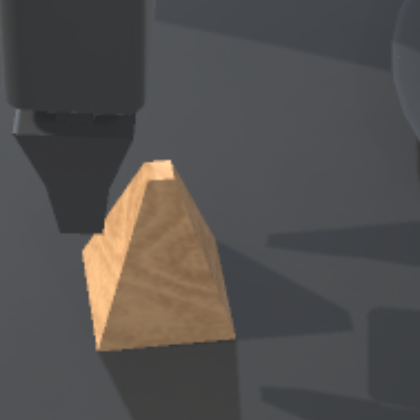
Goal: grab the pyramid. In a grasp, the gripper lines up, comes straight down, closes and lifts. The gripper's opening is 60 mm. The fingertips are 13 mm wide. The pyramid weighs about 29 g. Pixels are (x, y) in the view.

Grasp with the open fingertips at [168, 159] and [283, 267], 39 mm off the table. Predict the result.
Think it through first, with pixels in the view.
Way in: clear.
The fingers overlap it by 6 mm from their tips.
They meet a corner or a slope.
That's too steep for friction to hold.
Answer: It slips out as the fingers close.
